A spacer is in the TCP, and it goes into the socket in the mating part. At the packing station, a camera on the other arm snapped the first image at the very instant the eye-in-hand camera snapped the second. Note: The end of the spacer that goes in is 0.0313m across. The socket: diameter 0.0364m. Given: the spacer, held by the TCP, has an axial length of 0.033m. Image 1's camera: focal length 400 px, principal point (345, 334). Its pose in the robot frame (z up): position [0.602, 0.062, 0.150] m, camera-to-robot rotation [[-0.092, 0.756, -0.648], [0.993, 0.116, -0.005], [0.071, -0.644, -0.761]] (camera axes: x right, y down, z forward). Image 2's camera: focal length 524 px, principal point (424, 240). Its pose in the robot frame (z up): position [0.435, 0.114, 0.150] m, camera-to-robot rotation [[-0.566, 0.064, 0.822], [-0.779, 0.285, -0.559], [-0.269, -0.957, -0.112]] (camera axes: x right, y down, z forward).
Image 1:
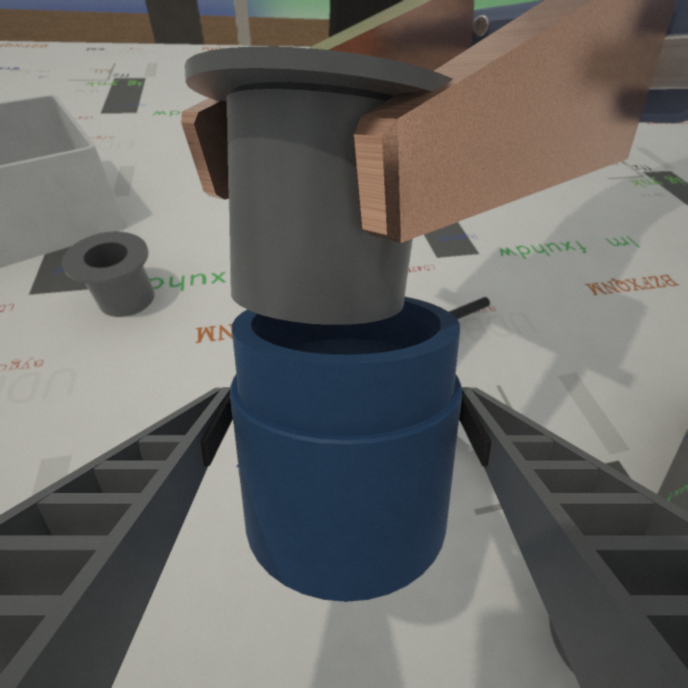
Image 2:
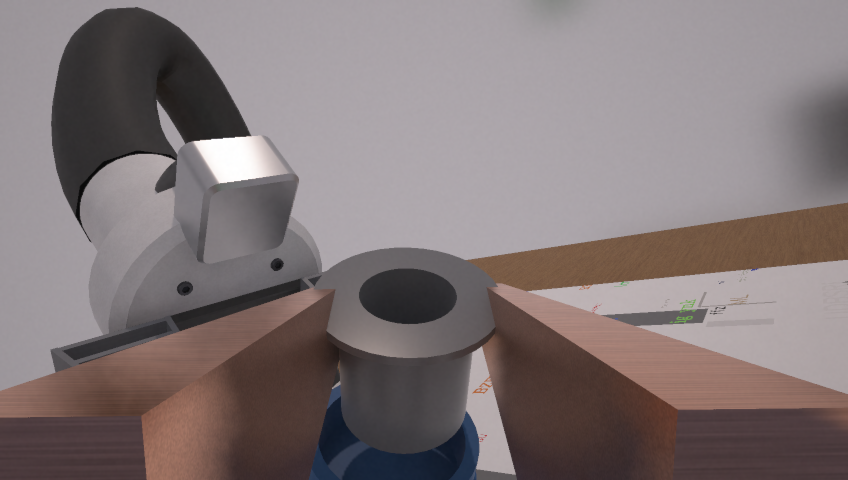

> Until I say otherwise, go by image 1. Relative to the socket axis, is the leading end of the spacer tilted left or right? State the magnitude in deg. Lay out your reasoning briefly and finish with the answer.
Leading end at (318, 294)
30 mm back along its center line: (330, 110)
If it were straight, that would be at (314, 110)
The difference has a component of 16.2 px right
At about 6.35 px/mm, that's 16.2 / 6.35 = 2.6 mm
Its tail end leans asin(2.6 / 30) = 5° that way, so its leading end points left
Final answer: left, 5°
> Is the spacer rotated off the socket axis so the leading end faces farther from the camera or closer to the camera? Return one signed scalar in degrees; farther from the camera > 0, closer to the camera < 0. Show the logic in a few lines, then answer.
Leading end at (318, 294)
30 mm back along its center line: (330, 110)
If it were straight, that would be at (314, 110)
The difference has a component of 0.8 px closer to the camera
At about 1.14 px/mm, that's 0.8 / 1.14 = 0.7 mm
Its tail end leans asin(0.7 / 30) = 1° that way, so its leading end points farther from the camera
Final answer: 1
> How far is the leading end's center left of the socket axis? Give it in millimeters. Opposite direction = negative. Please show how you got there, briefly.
Leading end at (318, 294), socket at (345, 318)
Gap along the axis ≈ 5.4 mm
Pushed straight in, it lands at (319, 322)
Its miss has a component of 26.7 px left
Scale that way ≈ 5.2 px/mm
Offset = 26.7 / 5.2 = 5.1 mm
Final answer: 5.1
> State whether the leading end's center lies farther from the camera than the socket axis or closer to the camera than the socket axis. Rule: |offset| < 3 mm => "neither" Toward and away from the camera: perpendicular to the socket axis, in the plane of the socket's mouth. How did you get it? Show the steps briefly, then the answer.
Image 1: leading end at (318, 294), socket at (345, 318)
Image 2: leading end at (404, 402), socket at (392, 433)
Let g be the gap along the axis, d the offset away from image 1's camera, and s the offset to the right in image 1
s ≈ -5.1 mm
In image 1 it looks 4.3 mm out along the axis: 0.95 g + 0.31 d + 0.01 s = 4.3
In image 2 it looks 1.8 mm across the axis (right is positive): 0.72 d - 0.69 s = 1.8
Solving: g = 5.4 mm, d = -2.4 mm
Final answer: neither
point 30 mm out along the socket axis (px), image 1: (345, 149)
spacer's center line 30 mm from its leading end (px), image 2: (407, 304)
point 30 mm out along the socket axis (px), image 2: (405, 334)
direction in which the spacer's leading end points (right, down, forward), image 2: [-0.05, 0.88, 0.48]
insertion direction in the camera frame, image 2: [-0.12, 0.89, 0.43]
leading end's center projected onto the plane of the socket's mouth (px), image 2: (401, 417)
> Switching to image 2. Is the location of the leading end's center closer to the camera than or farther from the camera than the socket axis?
farther
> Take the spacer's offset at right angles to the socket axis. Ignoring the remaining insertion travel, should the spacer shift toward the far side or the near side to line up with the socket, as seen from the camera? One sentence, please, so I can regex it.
It should shift toward the near side.
